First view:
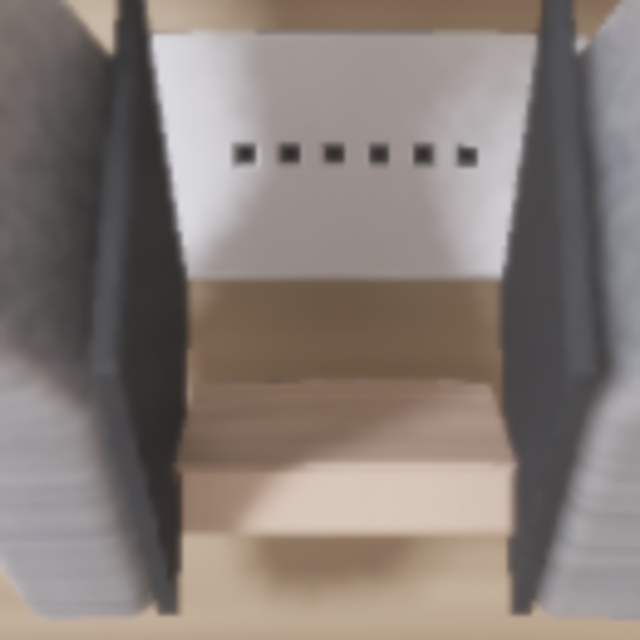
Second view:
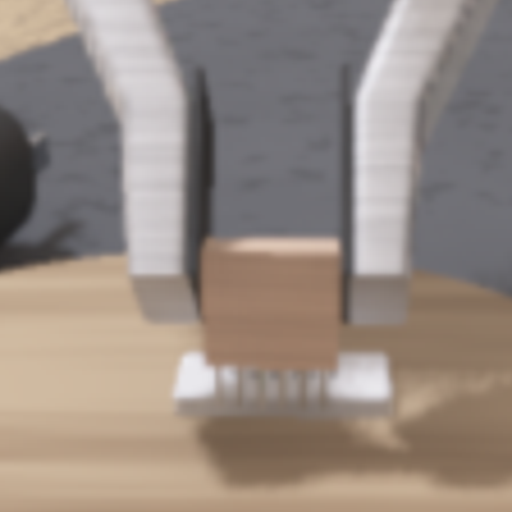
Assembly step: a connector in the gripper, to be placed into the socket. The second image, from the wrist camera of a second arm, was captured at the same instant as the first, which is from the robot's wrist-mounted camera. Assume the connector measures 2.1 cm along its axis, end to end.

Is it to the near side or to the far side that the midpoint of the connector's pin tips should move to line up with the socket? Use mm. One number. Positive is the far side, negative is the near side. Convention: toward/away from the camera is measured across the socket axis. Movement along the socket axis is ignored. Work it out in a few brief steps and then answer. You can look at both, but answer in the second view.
Leading end at (271, 407), socket at (283, 373)
Gap along the axis ≈ 1.2 mm
Pushed straight in, it lands at (271, 415)
Its miss has a component of 41.8 px to the near side
Scale that way ≈ 3.12 px/mm
Offset = 41.8 / 3.12 = 13.4 mm
Final answer: 13.4
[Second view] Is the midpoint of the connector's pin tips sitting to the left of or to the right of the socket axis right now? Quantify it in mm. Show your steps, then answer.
Leading end at (271, 407), socket at (283, 373)
Gap along the axis ≈ 1.2 mm
Pushed straight in, it lands at (271, 415)
Its miss has a component of 12.9 px left
Scale that way ≈ 7.95 px/mm
Offset = 12.9 / 7.95 = 1.6 mm
Final answer: left, 1.6 mm
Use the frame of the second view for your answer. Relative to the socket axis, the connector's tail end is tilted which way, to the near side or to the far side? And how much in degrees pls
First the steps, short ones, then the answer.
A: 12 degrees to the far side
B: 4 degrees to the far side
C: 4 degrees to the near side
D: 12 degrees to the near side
If it were straight, the connector would be seen about 67° from end-on
It's seen about 63° from end-on
Its tail end leans 67 - 63 = 4° to the near side, so its leading end points to the far side
Final answer: C
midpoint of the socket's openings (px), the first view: (356, 155)
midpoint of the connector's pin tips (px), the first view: (339, 384)
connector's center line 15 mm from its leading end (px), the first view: (343, 460)
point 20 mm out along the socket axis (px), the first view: (358, 187)
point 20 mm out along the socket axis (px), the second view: (281, 226)
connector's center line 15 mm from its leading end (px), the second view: (271, 294)
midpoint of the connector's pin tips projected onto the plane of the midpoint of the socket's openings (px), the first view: (339, 380)
